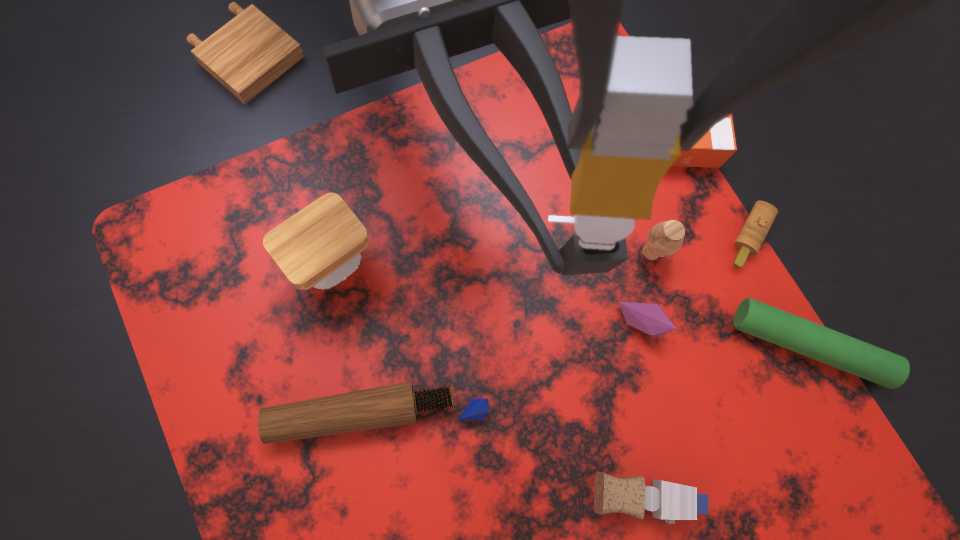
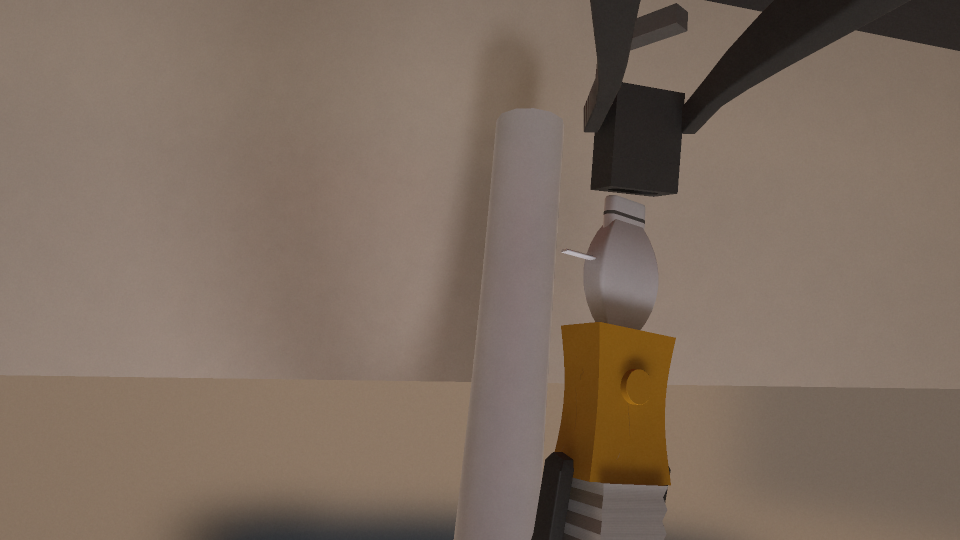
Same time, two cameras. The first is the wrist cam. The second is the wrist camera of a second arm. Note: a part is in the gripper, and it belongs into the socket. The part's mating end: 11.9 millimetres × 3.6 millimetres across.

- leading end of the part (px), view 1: (596, 244)
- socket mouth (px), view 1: (600, 246)
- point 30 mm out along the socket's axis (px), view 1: (629, 223)
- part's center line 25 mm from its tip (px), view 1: (607, 208)
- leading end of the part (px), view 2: (625, 201)
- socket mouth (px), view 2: (633, 191)
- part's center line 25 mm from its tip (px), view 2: (619, 303)
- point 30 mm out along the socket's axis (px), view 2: (624, 314)
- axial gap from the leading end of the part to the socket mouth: 2.7 mm
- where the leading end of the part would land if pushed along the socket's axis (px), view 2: (626, 190)
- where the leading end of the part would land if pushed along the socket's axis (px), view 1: (594, 246)

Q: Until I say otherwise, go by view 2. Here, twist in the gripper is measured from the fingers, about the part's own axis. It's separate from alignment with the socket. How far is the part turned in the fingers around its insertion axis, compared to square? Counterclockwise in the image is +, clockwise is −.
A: -5°

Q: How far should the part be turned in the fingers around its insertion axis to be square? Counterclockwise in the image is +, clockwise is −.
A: 5°

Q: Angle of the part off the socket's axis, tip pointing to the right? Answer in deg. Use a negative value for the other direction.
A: -1

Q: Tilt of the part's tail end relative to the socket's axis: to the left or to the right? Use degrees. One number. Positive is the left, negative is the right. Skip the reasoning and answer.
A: -1

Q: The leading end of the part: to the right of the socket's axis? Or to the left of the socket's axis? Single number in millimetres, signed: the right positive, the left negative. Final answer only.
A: -1.7

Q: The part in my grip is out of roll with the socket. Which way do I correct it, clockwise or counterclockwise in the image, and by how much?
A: Counterclockwise, by 11°.

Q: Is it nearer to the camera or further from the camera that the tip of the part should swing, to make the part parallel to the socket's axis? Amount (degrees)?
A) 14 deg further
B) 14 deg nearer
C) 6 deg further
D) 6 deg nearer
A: B

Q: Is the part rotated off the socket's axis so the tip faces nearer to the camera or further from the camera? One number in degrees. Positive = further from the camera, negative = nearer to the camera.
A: 14

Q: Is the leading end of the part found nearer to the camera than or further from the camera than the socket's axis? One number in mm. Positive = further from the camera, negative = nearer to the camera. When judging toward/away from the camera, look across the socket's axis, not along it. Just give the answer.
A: -1.4
